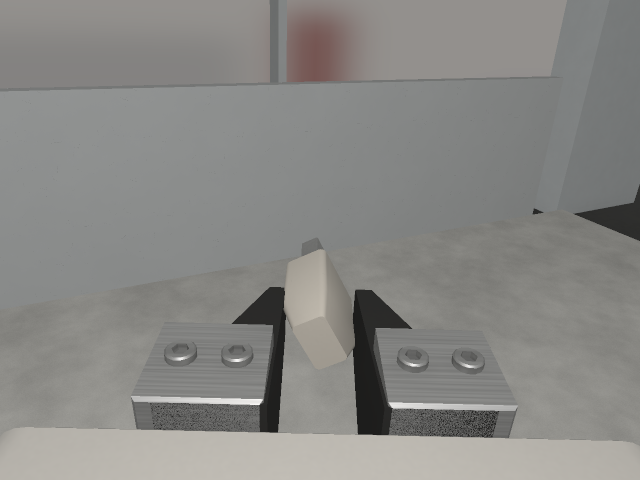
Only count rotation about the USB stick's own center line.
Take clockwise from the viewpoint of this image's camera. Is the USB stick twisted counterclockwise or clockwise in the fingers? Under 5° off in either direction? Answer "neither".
counterclockwise

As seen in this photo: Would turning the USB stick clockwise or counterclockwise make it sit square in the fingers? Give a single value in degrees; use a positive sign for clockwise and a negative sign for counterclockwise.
27
